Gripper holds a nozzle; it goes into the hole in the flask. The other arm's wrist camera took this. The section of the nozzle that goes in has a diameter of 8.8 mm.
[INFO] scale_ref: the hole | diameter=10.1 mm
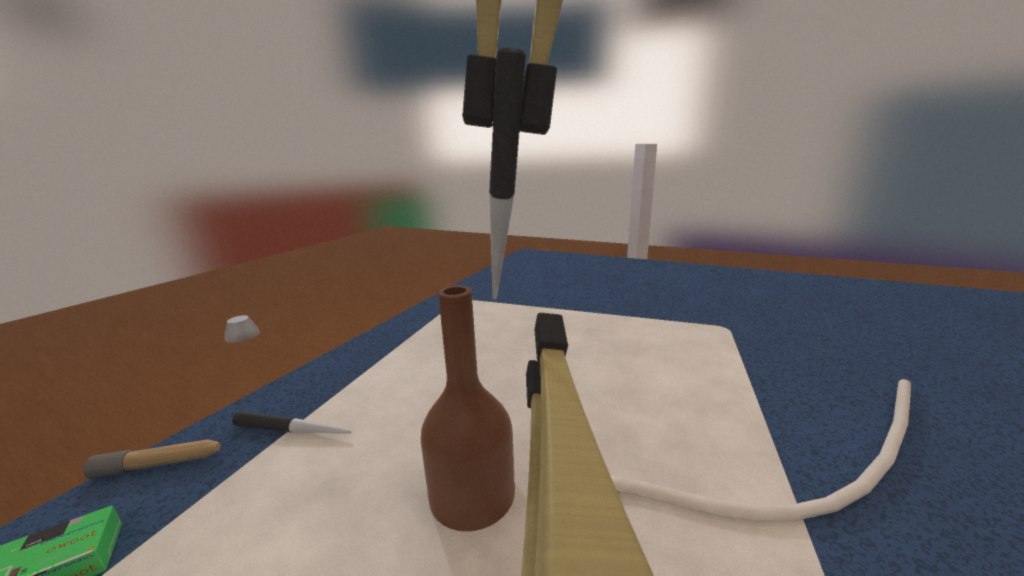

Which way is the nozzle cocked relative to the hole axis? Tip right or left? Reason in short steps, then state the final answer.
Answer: Tip at (494, 297)
50 mm back along its center line: (503, 172)
If it were straight, that would be at (488, 169)
The difference has a component of 13.3 px right
At about 2.81 px/mm, that's 13.3 / 2.81 = 4.7 mm
Its rear end leans asin(4.7 / 50) = 5° that way, so its tip points left
=> left
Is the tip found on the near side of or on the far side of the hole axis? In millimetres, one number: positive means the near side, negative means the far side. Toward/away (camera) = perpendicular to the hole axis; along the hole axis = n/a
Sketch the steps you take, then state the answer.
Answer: Tip at (494, 297), hole at (454, 290)
Gap along the axis ≈ 0.3 mm
Pushed straight in, it lands at (494, 298)
Its miss has a component of 10.5 px to the near side
Scale that way ≈ 0.83 px/mm
Offset = 10.5 / 0.83 = 12.7 mm
=> 12.7
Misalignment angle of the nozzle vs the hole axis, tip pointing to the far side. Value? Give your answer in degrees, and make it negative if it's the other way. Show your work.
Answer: If it were straight, the nozzle would be seen about 69° from end-on
It's seen about 61° from end-on
Its rear end leans 69 - 61 = 8° to the near side, so its tip points to the far side
=> 8
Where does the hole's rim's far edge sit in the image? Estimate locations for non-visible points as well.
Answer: (455, 287)
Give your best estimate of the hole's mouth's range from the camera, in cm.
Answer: 16.9 cm
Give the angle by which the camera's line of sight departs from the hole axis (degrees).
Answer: 70°
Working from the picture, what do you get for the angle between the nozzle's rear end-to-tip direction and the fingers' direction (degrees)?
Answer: 20°
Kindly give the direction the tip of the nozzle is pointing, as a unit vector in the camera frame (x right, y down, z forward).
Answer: [-0.08, 0.88, 0.47]
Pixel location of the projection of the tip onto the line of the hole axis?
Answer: (454, 290)
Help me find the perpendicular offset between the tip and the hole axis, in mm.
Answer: 20.7 mm
